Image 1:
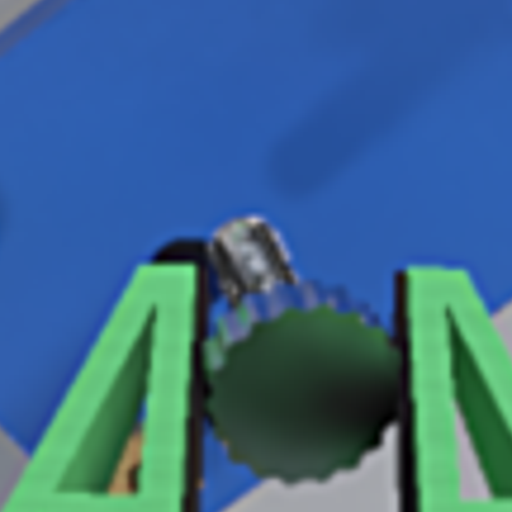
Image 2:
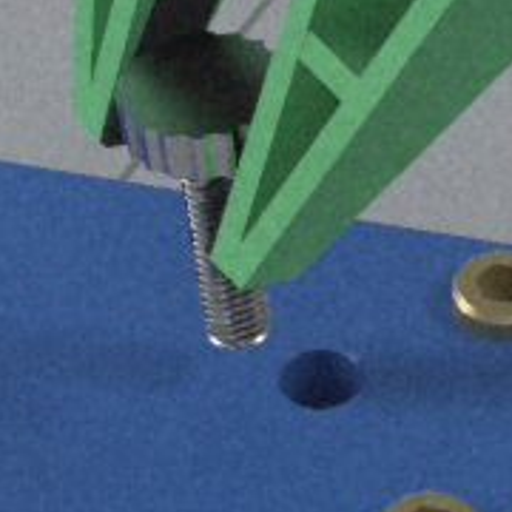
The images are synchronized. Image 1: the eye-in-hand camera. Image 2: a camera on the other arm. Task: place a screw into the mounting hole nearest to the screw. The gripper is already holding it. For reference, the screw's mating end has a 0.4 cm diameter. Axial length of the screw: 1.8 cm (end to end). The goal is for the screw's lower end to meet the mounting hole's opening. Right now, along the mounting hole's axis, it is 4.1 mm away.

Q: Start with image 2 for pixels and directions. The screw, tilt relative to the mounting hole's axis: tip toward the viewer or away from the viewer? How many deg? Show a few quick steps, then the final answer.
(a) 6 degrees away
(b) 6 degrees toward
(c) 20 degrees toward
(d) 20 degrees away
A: Tip at (239, 328)
10 mm back along its center line: (219, 197)
If it were straight, that would be at (229, 207)
The difference has a component of 12.1 px away from the viewer
At about 12.59 px/mm, that's 12.1 / 12.59 = 1.0 mm
Its rear end leans asin(1.0 / 10) = 6° that way, so its tip points toward the viewer
Answer: b
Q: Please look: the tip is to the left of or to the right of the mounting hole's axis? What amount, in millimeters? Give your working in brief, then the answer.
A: Tip at (239, 328), mounting hole at (320, 376)
Gap along the axis ≈ 4.1 mm
Pushed straight in, it lands at (242, 374)
Its miss has a component of 77.4 px to the left
Scale that way ≈ 16.75 px/mm
Offset = 77.4 / 16.75 = 4.6 mm
Answer: left, 4.6 mm
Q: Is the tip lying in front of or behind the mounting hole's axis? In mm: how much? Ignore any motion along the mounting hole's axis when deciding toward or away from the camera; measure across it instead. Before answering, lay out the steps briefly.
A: Image 2: tip at (239, 328), mounting hole at (320, 376)
Image 1: tip at (244, 247), mounting hole at (188, 277)
Let g be the gap along the axis, d the offset away from image 2's camera, and s the offset to the right in image 2
s ≈ -4.6 mm
In image 2 it looks 3.0 mm out along the axis: 0.67 g + 0.74 d + 0.01 s = 3.0
In image 1 it looks 3.2 mm across the axis (right is positive): 0.79 d - 0.61 s = 3.2
Solving: g = 4.0 mm, d = 0.5 mm
Answer: behind, 0.5 mm
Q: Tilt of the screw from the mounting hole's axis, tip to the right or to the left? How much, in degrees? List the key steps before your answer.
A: Tip at (239, 328)
10 mm back along its center line: (219, 197)
If it were straight, that would be at (229, 207)
The difference has a component of 10.1 px to the left
At about 17.74 px/mm, that's 10.1 / 17.74 = 0.6 mm
Its rear end leans asin(0.6 / 10) = 3° that way, so its tip points to the right
Answer: right, 3 degrees
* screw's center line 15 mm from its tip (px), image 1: (294, 368)
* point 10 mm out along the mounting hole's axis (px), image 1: (193, 353)
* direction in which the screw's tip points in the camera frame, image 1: [-0.17, -0.36, 0.92]
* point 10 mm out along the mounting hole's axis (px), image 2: (314, 259)
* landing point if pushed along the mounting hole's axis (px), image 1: (240, 220)
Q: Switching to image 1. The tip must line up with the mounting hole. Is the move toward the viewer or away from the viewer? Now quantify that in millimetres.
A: away, 3.2 mm
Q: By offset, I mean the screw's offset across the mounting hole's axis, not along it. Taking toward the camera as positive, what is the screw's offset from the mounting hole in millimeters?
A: 3.2 mm
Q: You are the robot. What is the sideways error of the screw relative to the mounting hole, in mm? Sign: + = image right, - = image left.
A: +3.3 mm
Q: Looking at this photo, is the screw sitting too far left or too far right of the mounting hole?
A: It's sitting too far right.
